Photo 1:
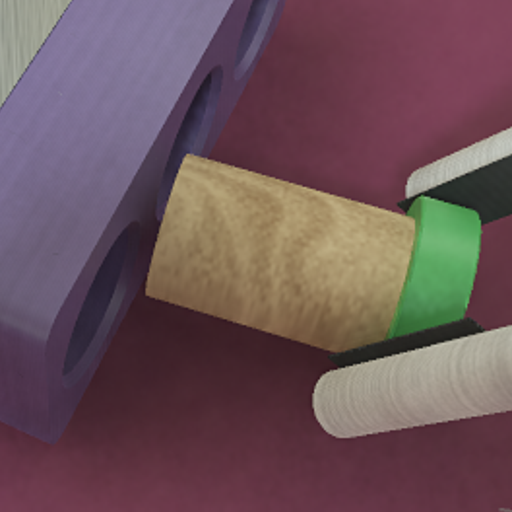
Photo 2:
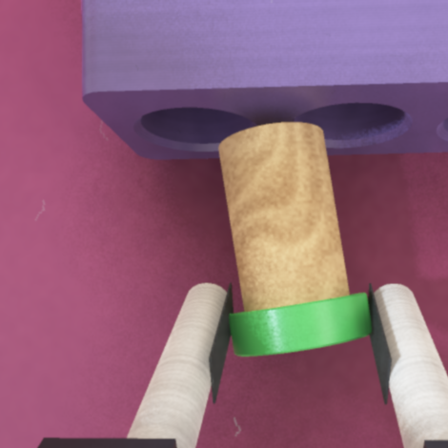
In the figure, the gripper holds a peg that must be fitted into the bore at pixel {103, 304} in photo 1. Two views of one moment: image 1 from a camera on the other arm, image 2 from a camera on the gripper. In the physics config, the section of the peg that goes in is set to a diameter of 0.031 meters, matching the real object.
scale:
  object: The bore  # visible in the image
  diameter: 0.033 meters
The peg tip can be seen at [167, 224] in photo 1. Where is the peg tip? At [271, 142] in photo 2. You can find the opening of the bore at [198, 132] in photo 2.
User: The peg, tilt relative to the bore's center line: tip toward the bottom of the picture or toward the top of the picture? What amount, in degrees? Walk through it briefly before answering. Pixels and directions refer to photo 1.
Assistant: Tip at [167, 224]
50 mm back along its center line: [400, 293]
If it were straight, that would be at [394, 317]
The difference has a component of 25.8 px toward the top of the picture
At about 4.93 px/mm, that's 25.8 / 4.93 = 5.2 mm
Its rear end leans asin(5.2 / 50) = 6° that way, so its tip points toward the bottom of the picture
Answer: Down, 6 degrees
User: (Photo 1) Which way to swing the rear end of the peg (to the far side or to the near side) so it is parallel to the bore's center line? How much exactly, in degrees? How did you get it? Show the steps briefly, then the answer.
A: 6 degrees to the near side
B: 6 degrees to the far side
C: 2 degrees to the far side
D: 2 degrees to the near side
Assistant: If it were straight, the peg would be seen about 80° from end-on
It's seen about 86° from end-on
Its rear end leans 86 - 80 = 6° to the far side, so its tip points to the near side
Answer: A
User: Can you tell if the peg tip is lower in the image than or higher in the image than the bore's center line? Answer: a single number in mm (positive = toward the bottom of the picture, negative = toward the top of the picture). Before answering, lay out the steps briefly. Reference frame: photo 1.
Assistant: Tip at [167, 224], bore at [103, 304]
Gap along the axis ≈ 4.5 mm
Pushed straight in, it lands at [147, 216]
Its miss has a component of 98.5 px toward the top of the picture
Scale that way ≈ 4.83 px/mm
Offset = 98.5 / 4.83 = 20.4 mm
Answer: -20.4
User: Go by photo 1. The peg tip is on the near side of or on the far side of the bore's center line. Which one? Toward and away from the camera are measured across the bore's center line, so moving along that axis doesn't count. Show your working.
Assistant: Photo 1: tip at [167, 224], bore at [103, 304]
Photo 2: tip at [271, 142], bore at [198, 132]
Let g be the gap along the axis, d the offset away from photo 1's camera, and s the offset downward in photo 1
s ≈ -20.4 mm
In photo 1 it looks 5.8 mm out along the axis: 0.98 g + 0.19 d + 0.01 s = 5.8
In photo 2 it looks 21.0 mm across the axis (right is positive): 0.64 d - 0.77 s = 21.0
Solving: g = 4.5 mm, d = 8.3 mm
Answer: Far side
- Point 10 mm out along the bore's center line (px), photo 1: [147, 324]
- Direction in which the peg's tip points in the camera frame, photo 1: [-0.95, -0.28, 0.11]
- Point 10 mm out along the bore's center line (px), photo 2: [198, 165]
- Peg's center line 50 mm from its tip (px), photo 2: [298, 310]
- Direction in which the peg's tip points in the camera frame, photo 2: [-0.16, -0.99, 0.02]
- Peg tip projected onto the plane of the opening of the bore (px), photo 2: [270, 127]
